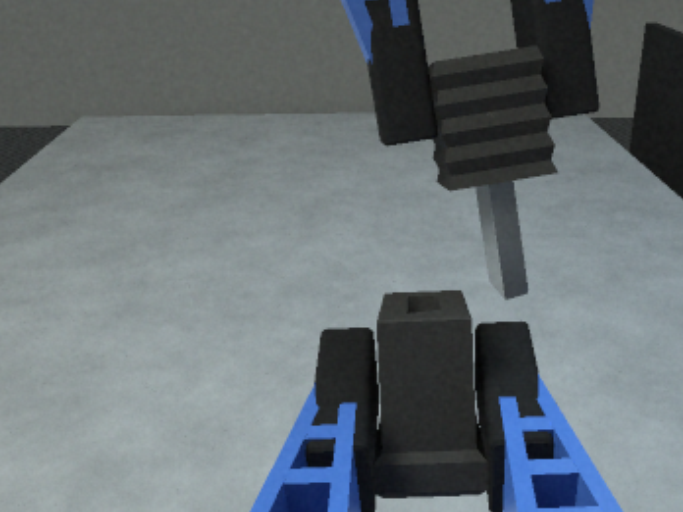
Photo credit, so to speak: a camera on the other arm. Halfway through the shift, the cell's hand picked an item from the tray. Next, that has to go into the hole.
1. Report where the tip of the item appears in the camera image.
[509, 288]
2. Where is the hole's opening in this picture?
[423, 303]
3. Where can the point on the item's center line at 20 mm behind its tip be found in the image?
[493, 178]
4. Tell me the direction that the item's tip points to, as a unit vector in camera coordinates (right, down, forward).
[0.16, 0.97, 0.16]
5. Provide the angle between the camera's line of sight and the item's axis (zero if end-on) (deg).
76.2
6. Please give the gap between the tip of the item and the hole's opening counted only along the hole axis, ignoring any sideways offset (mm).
1
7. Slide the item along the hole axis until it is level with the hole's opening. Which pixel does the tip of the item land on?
[509, 293]
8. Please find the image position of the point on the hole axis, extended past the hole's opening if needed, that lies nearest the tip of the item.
[423, 298]
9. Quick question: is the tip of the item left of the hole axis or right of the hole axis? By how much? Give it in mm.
15 mm right
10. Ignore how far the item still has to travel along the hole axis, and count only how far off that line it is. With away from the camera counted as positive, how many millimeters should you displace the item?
-7 mm
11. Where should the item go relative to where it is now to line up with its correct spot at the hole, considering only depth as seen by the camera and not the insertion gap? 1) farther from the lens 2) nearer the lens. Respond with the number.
2
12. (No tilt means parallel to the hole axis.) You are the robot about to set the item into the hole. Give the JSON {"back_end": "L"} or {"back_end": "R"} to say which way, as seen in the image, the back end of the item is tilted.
{"back_end": "L"}
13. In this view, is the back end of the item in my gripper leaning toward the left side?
Yes
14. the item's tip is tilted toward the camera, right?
no
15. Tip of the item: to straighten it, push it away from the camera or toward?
Toward
